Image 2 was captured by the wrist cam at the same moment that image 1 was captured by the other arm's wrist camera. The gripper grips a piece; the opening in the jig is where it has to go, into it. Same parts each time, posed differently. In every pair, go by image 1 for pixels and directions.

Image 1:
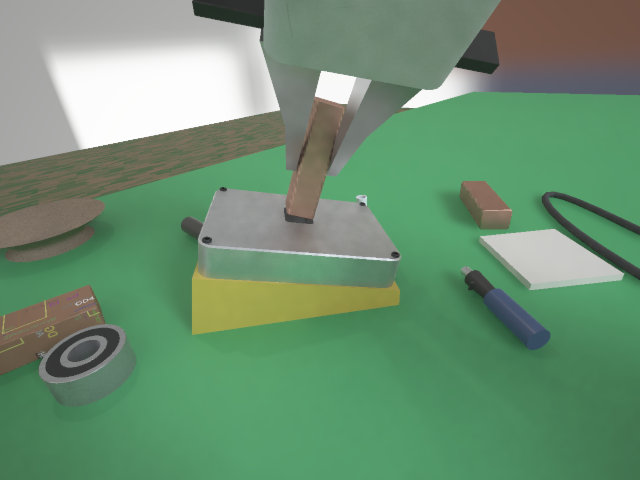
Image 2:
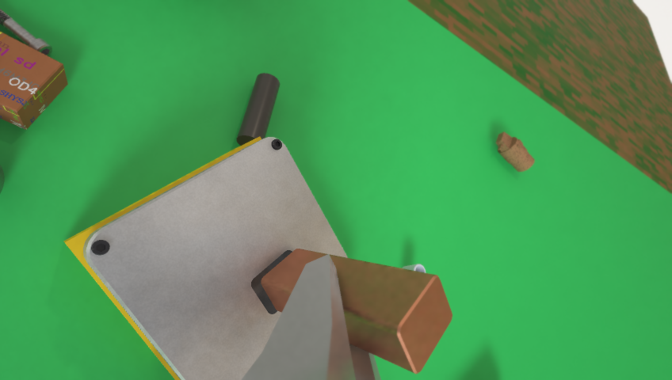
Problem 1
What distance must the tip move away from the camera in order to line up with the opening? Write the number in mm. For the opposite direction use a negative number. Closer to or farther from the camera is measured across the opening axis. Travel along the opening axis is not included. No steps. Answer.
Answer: -2.6

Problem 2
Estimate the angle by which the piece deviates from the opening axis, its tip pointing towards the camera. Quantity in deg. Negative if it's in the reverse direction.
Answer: 0.8

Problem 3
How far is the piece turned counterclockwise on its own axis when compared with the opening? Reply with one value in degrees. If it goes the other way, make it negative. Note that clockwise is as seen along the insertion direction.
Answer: -0.4

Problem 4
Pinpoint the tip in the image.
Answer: (298, 210)

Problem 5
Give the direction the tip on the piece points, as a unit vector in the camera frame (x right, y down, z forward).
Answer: [-0.27, 0.86, 0.43]

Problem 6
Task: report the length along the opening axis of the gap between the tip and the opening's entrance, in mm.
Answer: 2.9 mm

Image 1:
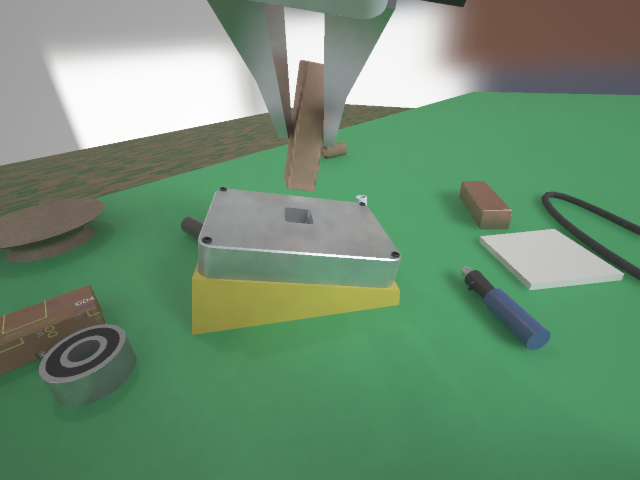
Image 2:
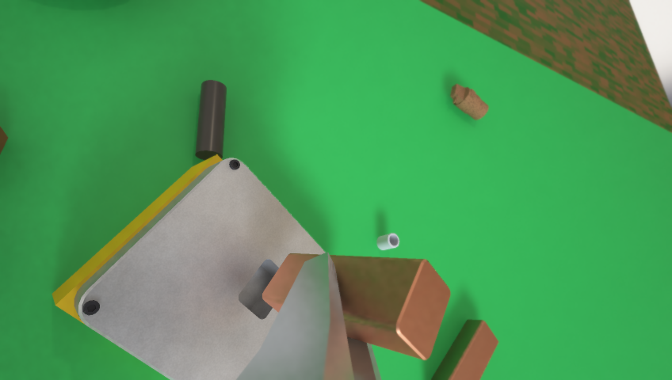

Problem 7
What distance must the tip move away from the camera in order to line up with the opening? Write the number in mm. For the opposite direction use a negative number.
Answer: -2.3

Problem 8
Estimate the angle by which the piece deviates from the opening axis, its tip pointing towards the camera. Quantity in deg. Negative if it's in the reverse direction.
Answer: 0.1

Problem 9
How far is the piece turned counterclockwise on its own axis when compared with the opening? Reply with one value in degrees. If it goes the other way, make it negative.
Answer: 1.9

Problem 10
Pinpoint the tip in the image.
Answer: (298, 184)

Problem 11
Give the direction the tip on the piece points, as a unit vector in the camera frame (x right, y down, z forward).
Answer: [-0.18, 0.88, 0.45]

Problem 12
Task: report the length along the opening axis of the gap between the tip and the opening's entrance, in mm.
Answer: 22.4 mm

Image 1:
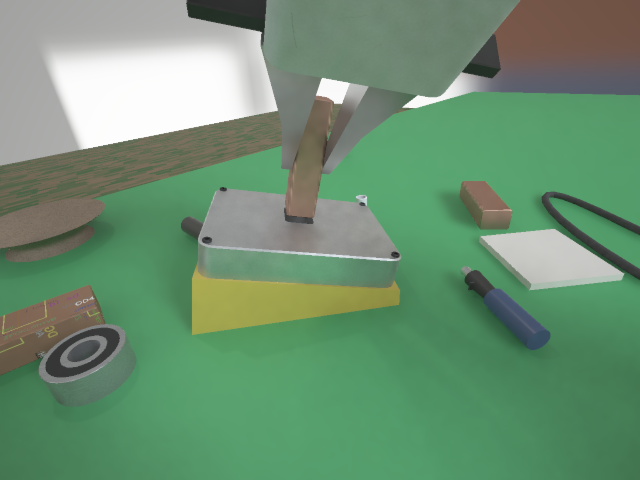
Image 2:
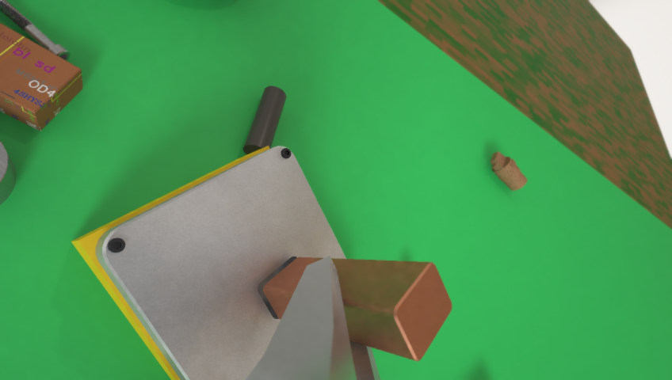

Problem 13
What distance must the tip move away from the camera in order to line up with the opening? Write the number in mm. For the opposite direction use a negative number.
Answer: 0.0

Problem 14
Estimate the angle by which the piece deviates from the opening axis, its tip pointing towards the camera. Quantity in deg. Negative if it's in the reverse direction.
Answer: 0.0

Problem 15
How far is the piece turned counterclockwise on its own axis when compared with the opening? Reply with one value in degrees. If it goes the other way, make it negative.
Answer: 0.0

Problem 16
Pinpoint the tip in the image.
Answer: (299, 210)

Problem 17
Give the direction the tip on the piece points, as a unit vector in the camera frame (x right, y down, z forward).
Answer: [-0.17, 0.88, 0.45]

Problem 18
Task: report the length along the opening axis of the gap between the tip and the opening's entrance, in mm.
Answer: 4.1 mm

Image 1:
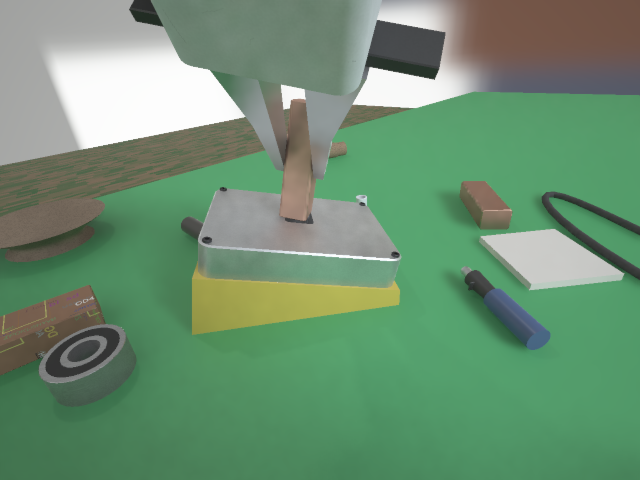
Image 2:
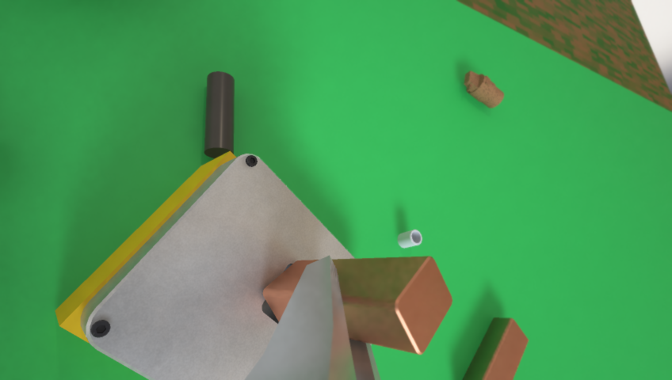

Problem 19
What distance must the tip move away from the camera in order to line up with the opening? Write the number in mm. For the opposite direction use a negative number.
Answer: -1.6

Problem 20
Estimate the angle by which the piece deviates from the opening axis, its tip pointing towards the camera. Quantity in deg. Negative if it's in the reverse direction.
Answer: 1.7

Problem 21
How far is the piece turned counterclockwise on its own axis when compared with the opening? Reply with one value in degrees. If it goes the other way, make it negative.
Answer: -18.0

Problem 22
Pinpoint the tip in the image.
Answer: (295, 213)

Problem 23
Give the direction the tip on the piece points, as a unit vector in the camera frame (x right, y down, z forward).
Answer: [-0.14, 0.89, 0.42]

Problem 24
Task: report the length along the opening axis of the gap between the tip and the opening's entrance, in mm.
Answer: 0.7 mm

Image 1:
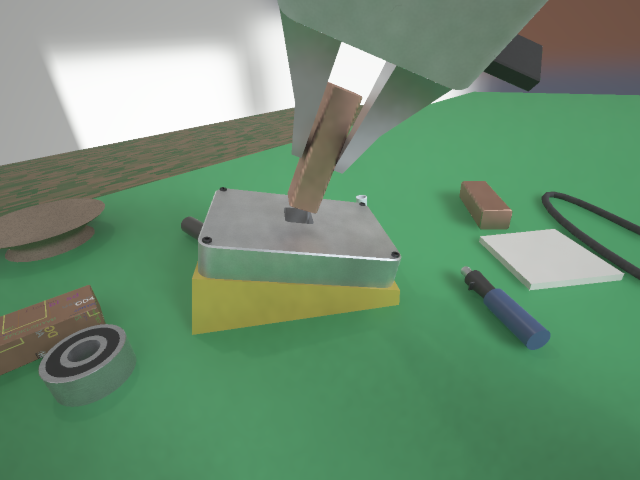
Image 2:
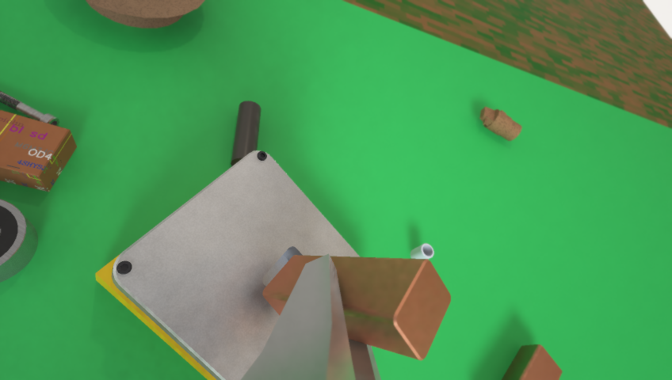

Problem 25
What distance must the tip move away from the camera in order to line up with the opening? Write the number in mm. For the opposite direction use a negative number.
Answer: 8.9

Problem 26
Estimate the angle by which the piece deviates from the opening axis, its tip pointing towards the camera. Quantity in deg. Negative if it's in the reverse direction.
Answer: 0.6

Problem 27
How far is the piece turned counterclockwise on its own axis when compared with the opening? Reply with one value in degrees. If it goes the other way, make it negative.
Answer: -0.3

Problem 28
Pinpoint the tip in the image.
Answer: (301, 203)

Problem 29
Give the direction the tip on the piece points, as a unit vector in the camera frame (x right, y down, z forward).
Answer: [-0.35, 0.84, 0.42]

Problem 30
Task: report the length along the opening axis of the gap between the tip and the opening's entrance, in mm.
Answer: 13.2 mm

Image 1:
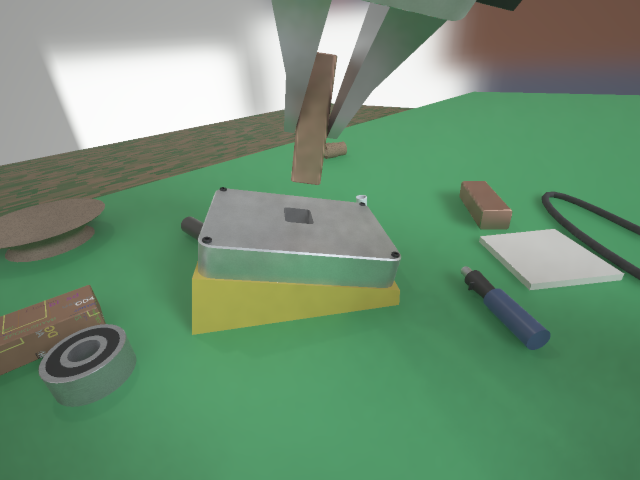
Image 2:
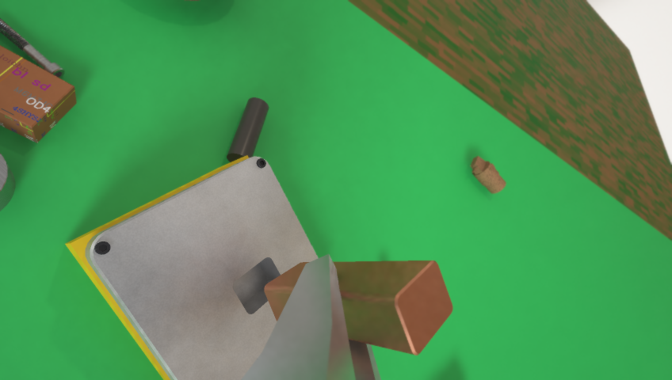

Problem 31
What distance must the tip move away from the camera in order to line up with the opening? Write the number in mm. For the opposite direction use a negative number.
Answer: -1.2

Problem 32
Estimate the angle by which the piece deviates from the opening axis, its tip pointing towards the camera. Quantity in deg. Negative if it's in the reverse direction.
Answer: 1.2

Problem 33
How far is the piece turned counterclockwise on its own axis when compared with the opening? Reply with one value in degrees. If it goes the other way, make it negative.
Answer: -8.2

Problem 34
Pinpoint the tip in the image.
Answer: (306, 178)

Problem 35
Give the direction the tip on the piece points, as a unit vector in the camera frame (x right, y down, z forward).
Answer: [-0.13, 0.89, 0.43]

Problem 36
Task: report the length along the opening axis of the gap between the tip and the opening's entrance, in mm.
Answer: 27.5 mm
